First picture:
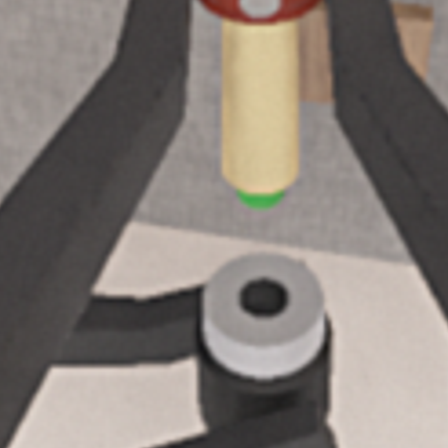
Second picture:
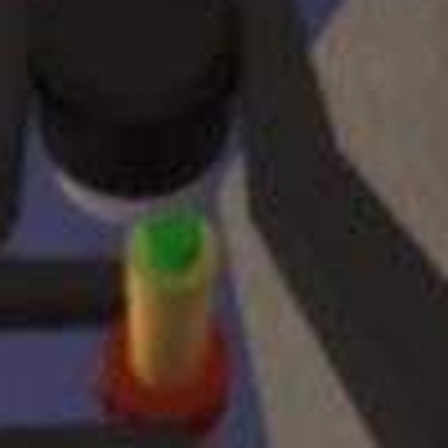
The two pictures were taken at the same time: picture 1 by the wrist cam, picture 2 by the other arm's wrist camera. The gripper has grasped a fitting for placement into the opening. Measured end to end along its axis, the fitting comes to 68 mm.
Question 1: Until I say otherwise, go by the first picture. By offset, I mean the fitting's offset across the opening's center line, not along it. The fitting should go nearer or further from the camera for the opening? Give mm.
Nearer, 4 mm.

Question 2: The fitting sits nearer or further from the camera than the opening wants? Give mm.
Further, 4 mm.

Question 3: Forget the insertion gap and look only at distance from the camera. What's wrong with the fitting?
Too far from the camera.
